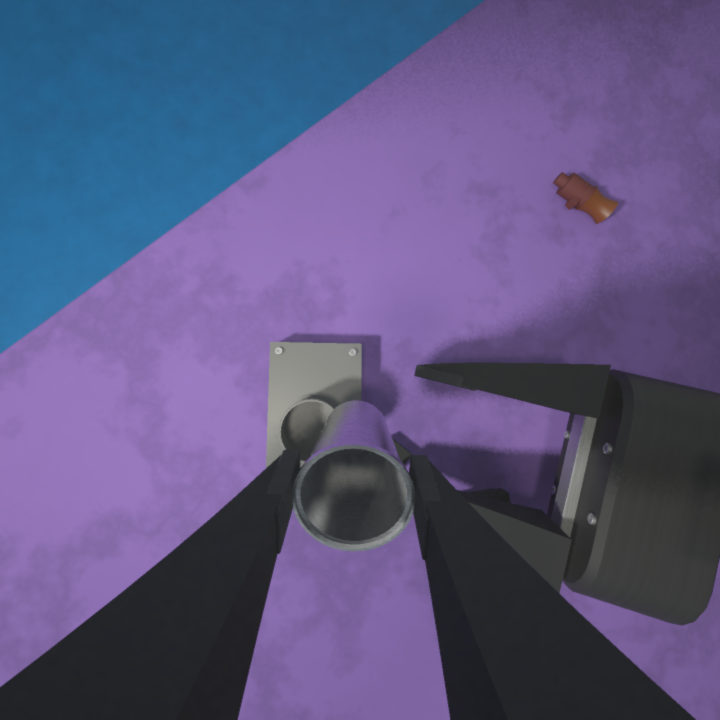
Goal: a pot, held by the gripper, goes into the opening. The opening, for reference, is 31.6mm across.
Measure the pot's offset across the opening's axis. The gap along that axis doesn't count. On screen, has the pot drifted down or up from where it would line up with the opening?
Up
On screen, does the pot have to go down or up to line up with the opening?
Down
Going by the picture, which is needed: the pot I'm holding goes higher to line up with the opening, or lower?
lower
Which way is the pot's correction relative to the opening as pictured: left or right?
Left
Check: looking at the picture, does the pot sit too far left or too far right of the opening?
Too far right
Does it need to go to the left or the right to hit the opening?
left
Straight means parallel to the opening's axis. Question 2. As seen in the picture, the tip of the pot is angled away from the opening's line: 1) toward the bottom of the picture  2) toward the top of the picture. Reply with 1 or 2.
2
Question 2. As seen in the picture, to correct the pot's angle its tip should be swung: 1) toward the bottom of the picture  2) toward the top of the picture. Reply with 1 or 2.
1
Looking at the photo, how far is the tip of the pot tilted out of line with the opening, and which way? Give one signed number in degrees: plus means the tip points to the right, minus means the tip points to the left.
6.4°
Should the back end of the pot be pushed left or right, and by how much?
Right, 6.4°
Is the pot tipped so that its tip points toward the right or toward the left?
Its tip points toward the right.
